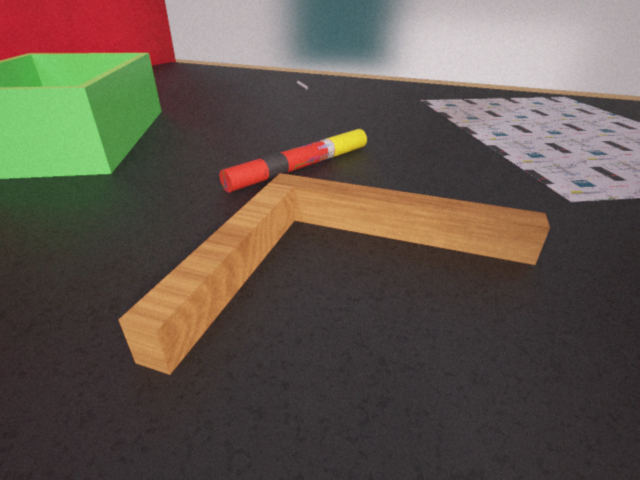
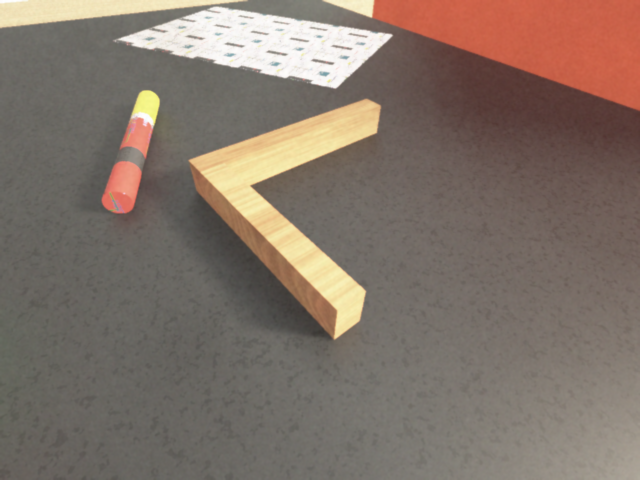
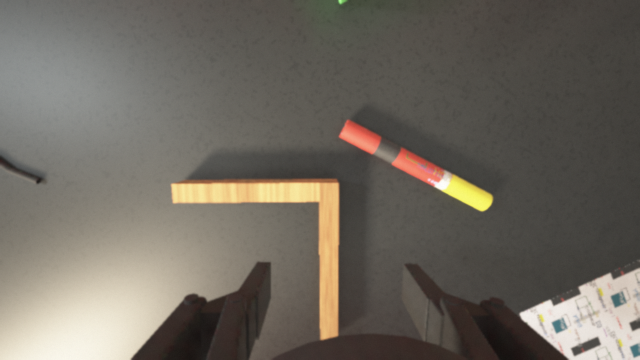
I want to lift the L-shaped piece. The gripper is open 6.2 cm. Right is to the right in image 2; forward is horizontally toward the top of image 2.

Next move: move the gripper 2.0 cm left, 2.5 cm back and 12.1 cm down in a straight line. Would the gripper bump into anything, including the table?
Yes.
